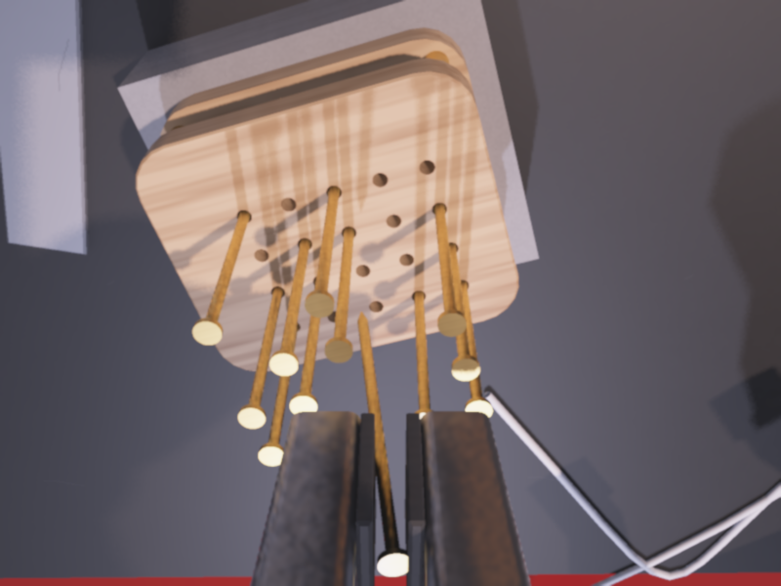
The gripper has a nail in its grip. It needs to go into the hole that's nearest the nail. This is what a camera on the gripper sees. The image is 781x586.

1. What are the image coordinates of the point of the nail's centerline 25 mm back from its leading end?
(373, 404)
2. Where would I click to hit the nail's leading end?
(361, 312)
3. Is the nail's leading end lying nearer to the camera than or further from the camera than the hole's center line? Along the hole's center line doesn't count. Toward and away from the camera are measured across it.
Further
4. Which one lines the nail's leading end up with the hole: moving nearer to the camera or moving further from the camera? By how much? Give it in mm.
Nearer, 1.2 mm
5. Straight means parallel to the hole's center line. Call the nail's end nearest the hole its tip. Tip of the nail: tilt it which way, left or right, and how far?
6.0° to the right
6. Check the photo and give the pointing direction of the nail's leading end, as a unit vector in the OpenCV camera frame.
[-0.10, -0.55, 0.83]
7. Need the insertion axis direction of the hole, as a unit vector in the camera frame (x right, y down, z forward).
[0.00, -0.55, 0.83]
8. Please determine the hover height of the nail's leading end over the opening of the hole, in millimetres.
12.2 mm
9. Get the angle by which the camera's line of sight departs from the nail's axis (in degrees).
35.4 deg
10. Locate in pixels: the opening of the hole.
(363, 270)
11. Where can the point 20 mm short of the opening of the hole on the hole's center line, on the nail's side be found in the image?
(359, 332)
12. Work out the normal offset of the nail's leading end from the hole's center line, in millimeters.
1.2 mm
